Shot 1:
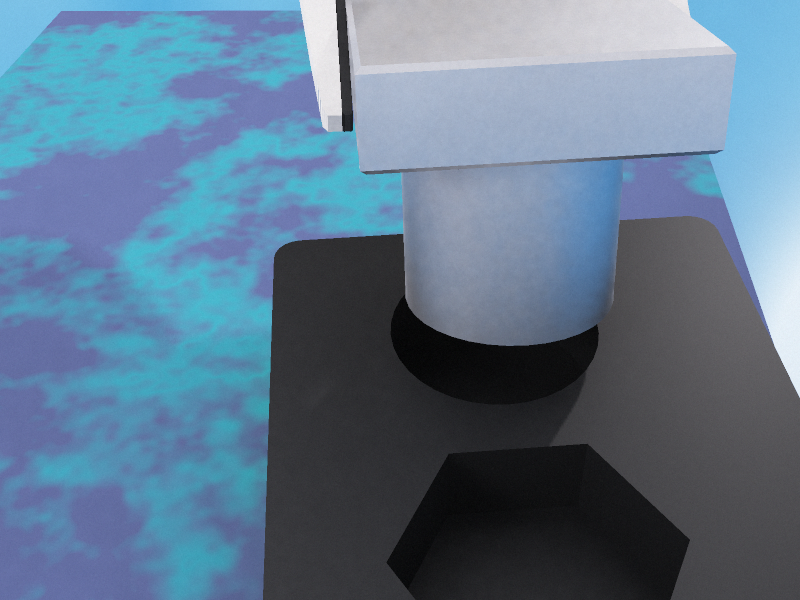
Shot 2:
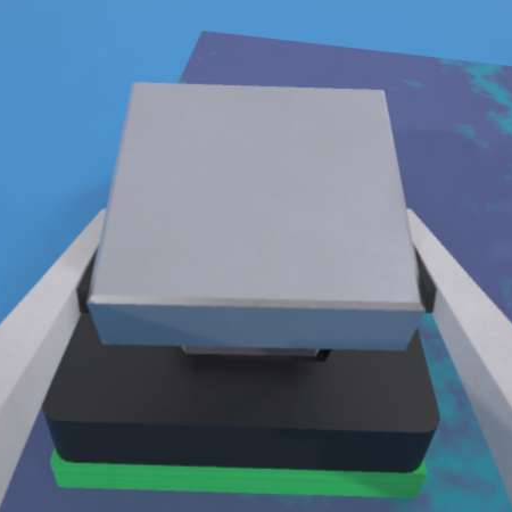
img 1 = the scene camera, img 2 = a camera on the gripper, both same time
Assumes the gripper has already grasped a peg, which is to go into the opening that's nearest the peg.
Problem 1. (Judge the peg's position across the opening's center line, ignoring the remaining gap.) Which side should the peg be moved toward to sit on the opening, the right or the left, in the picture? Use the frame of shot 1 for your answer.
left

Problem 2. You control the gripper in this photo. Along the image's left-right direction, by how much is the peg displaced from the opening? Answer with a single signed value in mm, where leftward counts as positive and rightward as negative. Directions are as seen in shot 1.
-2.5 mm

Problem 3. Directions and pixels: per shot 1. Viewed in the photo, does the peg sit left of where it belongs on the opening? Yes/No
No

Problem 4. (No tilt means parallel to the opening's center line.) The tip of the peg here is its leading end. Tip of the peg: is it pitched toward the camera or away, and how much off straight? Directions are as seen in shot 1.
Toward, 13°

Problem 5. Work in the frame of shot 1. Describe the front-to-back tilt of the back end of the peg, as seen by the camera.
Leaning away from the camera

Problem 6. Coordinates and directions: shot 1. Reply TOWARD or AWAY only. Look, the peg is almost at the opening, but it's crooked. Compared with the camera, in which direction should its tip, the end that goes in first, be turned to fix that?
AWAY

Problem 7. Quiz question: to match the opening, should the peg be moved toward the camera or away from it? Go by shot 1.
Toward it

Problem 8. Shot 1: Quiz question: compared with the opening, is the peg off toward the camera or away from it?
Away from it

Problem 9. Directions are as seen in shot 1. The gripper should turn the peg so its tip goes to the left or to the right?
So the tip goes to the left.

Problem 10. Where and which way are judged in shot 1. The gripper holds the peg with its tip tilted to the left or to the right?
The tip is tilted to the right.

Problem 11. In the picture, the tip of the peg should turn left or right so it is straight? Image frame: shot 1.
left
